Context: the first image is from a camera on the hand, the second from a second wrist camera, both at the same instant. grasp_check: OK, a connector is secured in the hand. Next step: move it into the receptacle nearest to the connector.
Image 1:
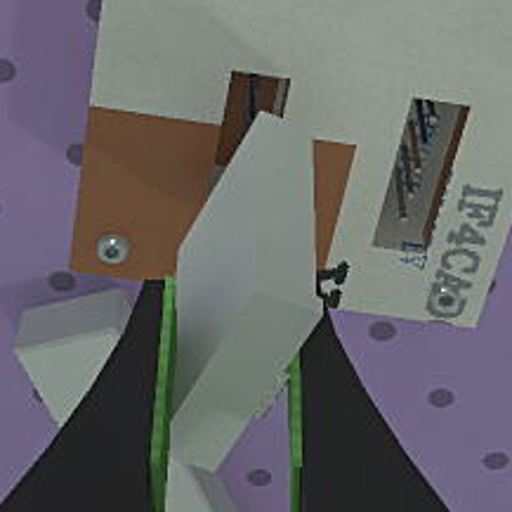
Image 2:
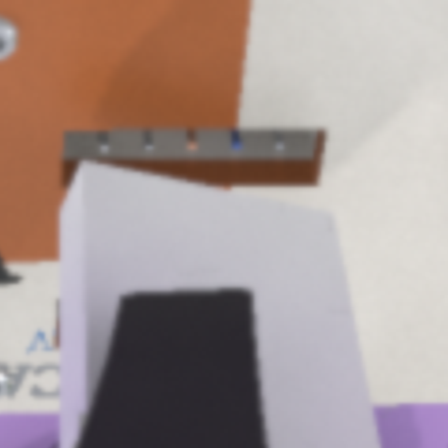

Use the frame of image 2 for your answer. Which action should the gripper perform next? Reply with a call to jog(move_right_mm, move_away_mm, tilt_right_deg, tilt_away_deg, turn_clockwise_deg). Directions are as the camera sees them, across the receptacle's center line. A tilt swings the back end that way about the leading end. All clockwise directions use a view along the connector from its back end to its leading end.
jog(0.1, 0.0, 0, 0, -16)

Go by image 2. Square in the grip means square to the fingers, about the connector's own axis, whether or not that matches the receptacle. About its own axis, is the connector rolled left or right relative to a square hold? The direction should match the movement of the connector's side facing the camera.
right
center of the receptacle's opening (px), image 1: (245, 153)
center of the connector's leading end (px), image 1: (243, 189)
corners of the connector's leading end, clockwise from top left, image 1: (260, 108), (312, 128), (227, 264), (179, 246)
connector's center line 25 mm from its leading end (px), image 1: (235, 358)
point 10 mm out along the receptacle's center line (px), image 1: (242, 208)
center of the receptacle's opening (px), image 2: (193, 158)
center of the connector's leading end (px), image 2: (197, 210)
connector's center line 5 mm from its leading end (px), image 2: (201, 252)
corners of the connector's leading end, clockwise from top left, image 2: (82, 157), (333, 209), (306, 259), (59, 211)
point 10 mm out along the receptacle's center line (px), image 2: (202, 239)
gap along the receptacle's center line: 6.5 mm
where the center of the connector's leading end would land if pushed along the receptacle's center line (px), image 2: (192, 158)
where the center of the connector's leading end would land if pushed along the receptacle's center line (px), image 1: (245, 153)
